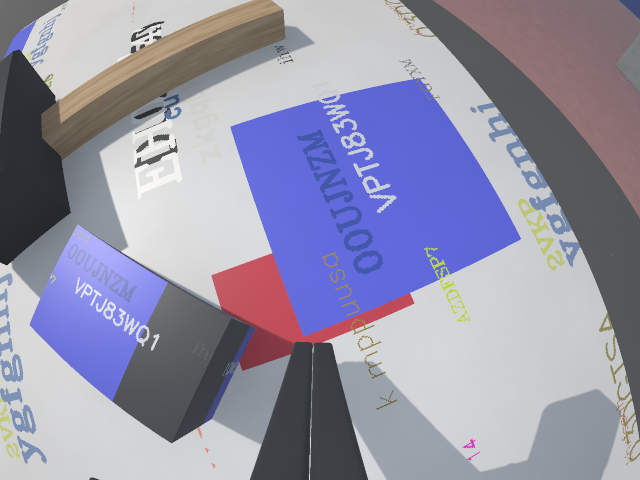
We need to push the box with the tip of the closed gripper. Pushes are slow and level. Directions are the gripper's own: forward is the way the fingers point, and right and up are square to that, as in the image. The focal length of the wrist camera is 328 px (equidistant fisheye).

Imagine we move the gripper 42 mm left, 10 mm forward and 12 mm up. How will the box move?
It slides, and turns counterclockwise by about 20° (seen from above).

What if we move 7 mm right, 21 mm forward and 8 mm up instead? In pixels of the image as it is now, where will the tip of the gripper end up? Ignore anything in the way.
[334, 301]
